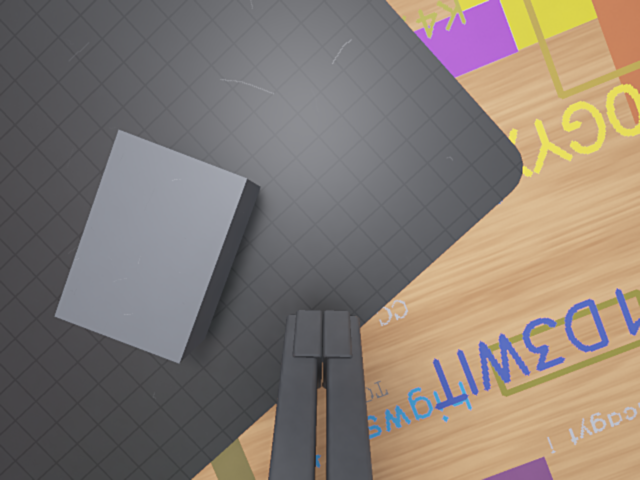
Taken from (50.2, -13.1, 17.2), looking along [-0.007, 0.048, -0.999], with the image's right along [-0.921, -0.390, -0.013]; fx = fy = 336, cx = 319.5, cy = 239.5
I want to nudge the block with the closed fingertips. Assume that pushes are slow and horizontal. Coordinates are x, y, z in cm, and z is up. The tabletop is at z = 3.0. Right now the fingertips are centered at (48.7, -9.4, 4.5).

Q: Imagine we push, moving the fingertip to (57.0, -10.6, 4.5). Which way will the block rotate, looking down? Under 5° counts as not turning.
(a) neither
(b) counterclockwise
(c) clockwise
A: b
